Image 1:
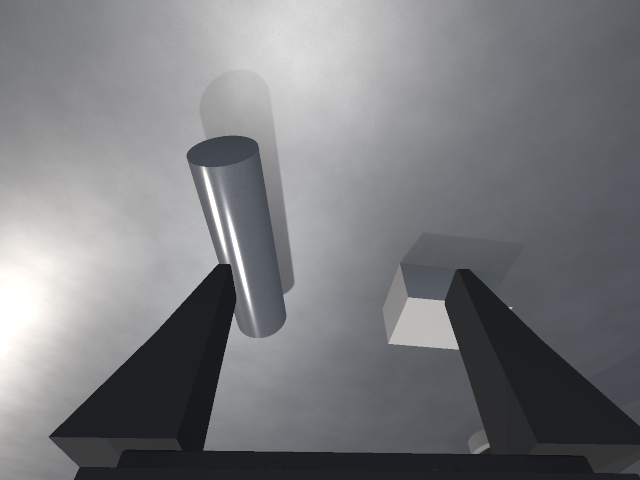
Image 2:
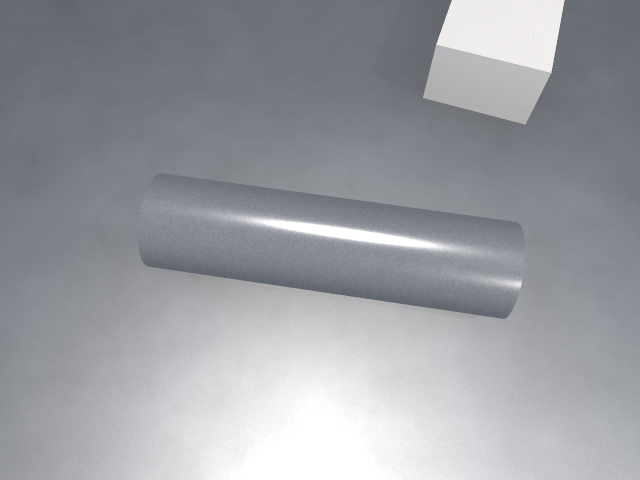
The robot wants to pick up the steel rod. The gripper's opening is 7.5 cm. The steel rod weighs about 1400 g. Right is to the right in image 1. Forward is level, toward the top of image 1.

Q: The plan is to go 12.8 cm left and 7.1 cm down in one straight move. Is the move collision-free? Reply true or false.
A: true
